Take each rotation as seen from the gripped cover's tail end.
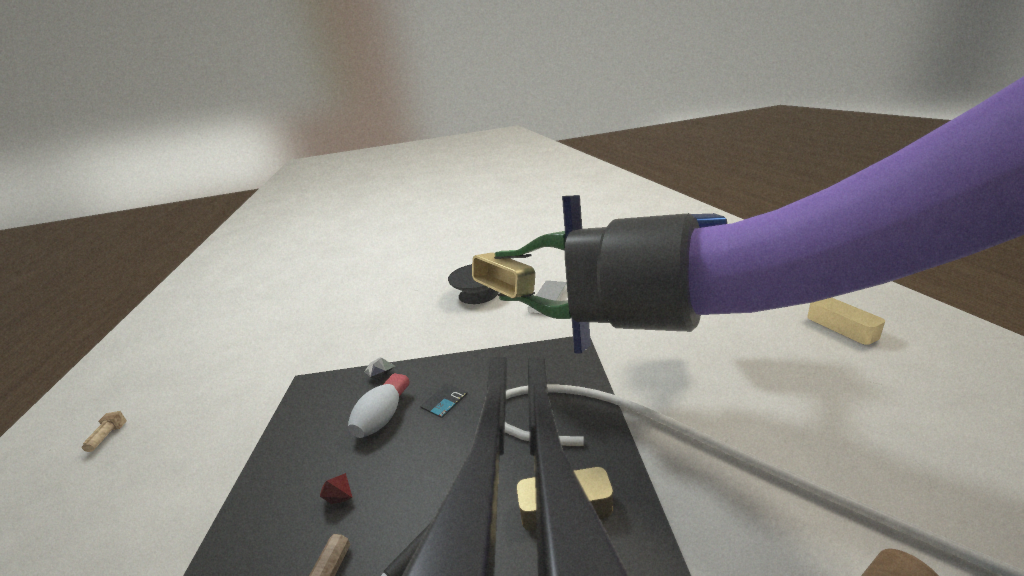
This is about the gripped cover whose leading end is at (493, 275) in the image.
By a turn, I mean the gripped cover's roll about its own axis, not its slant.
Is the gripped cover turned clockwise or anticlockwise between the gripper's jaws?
Anticlockwise
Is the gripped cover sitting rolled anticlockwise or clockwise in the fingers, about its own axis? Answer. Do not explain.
Anticlockwise
